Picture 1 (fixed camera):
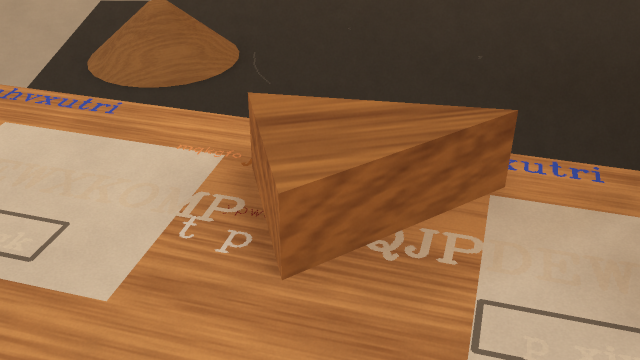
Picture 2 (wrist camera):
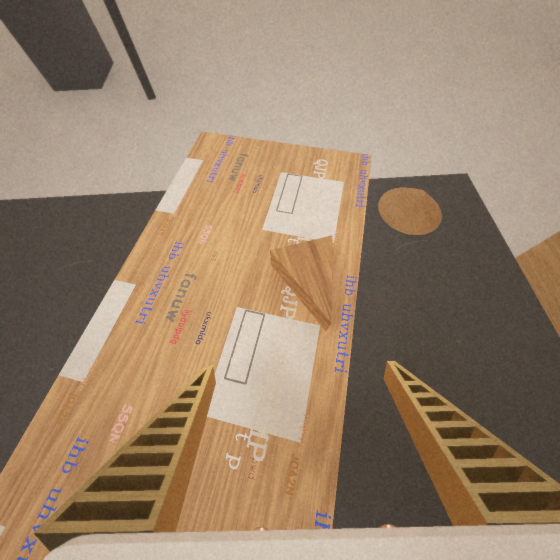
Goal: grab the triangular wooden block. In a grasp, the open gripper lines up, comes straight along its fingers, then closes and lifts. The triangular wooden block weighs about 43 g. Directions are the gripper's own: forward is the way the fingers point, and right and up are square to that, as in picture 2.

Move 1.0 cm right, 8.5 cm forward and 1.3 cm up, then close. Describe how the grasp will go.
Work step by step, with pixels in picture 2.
Open fingertips: [245, 290] and [360, 287]
Their height above the table: 2.1 cm
Way in: clear.
The fingers overlap it by 1.9 cm from their tips.
Width at the pads: 2.8 cm
Once gripped, the pads press on it about 20° from head-on.
Weight: about 43 g
Center of mass: [309, 273]
The pads can hold that.
Answer: It's held firmly, and lifts cleanly.

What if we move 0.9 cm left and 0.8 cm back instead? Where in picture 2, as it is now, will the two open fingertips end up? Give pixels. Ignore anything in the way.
[194, 385] and [374, 381]

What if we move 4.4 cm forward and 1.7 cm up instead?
[225, 310] and [364, 307]
